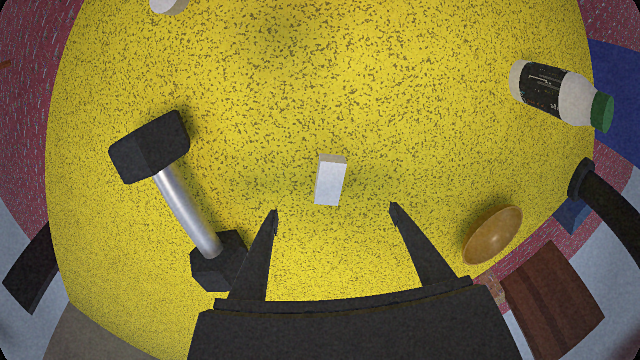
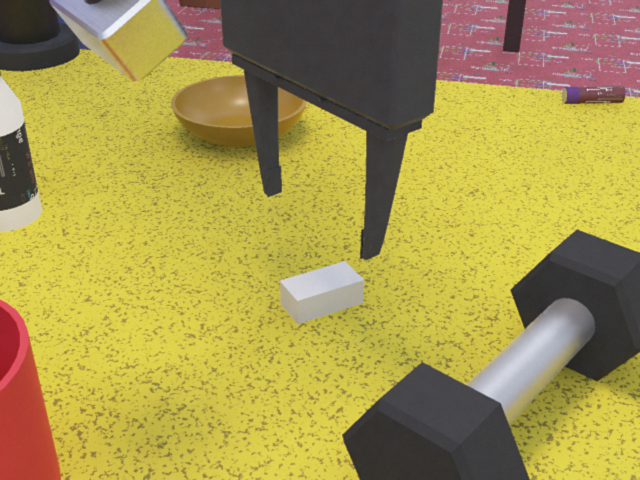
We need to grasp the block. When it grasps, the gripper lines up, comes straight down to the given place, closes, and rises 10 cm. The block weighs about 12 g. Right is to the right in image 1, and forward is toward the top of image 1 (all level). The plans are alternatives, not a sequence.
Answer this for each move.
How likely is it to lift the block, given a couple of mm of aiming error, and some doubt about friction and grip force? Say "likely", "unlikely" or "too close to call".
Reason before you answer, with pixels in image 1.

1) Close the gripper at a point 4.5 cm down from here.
Open fingertips: (283, 180) and (373, 175)
Their height above the table: 0.8 cm
Way in: clear.
The fingers overlap it by 0.8 cm from their tips.
Width at the pads: 2.2 cm
Once gripped, the pads press on it about 10° from head-on.
Weight: about 12 g
Center of mass: (329, 180), 0.2 cm horizontally from the middle of where it's gripped
The pads can hold that.
Answer: likely

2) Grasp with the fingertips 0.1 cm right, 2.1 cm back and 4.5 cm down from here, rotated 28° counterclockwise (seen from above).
Open fingertips: (293, 215) and (368, 178)
Their height above the table: 0.8 cm
Way in: clear.
The fingers overlap it by 0.8 cm from their tips.
They only catch its edge, so the first finger pushes it aside.
Answer: unlikely

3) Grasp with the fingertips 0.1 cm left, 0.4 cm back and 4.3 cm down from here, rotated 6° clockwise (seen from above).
Open fingertips: (282, 180) and (372, 184)
Their height above the table: 0.9 cm
Way in: clear.
The fingers overlap it by 0.6 cm from their tips.
Width at the pads: 2.1 cm
Once gripped, the pads press on it head-on.
Weight: about 12 g
Center of mass: (329, 180), 0.1 cm horizontally from the middle of where it's gripped
The pads can hold that.
Answer: likely

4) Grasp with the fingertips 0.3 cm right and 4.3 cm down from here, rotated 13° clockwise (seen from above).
Open fingertips: (286, 172) and (375, 185)
Their height above the table: 1.0 cm
Way in: clear.
The fingers overlap it by 0.6 cm from their tips.
Width at the pads: 2.0 cm
Once gripped, the pads press on it head-on.
Weight: about 12 g
Center of mass: (329, 180), 0.3 cm horizontally from the middle of where it's gripped
The pads can hold that.
Answer: likely

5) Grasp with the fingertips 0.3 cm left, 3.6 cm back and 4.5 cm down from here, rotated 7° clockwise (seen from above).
Open fingertips: (283, 209) and (364, 212)
Their height above the table: 0.7 cm
Way in: clear.
Between the pads: nothing. They close 0.8 cm to the side of it.
Answer: unlikely

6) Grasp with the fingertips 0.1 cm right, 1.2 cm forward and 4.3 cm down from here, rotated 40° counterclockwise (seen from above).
Open fingertips: (297, 193) and (367, 135)
Their height above the table: 1.0 cm
Way in: clear.
The fingers overlap it by 0.6 cm from their tips.
They meet a corner or a slope.
That's too steep for friction to hold.
Answer: unlikely

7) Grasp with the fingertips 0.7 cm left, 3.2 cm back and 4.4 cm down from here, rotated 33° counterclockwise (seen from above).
Open fingertips: (288, 227) and (356, 187)
Their height above the table: 0.8 cm
Way in: clear.
The fingers overlap it by 0.7 cm from their tips.
They only catch its edge, so the first finger pushes it aside.
Answer: unlikely

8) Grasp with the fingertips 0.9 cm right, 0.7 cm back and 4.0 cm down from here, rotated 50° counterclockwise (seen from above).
Open fingertips: (313, 216) and (370, 154)
Their height above the table: 1.2 cm
Way in: clear.
The fingers overlap it by 0.3 cm from their tips.
They meet a corner or a slope.
That's too steep for friction to hold.
Answer: unlikely
